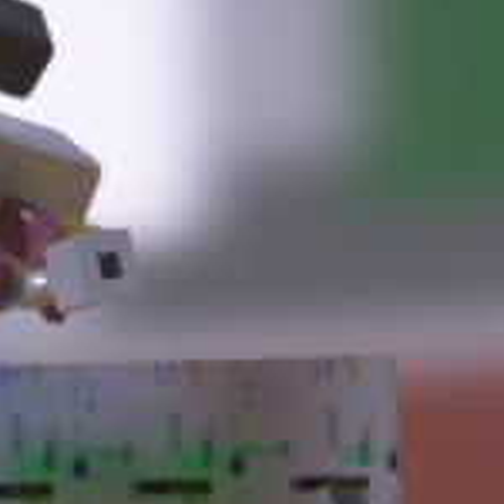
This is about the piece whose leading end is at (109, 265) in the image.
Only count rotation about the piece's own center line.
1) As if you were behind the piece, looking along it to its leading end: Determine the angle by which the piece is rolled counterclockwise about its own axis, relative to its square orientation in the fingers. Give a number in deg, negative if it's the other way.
-19

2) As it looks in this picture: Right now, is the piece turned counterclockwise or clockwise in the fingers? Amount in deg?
19° counterclockwise

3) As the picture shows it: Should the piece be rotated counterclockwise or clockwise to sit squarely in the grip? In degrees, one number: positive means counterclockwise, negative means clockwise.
-19
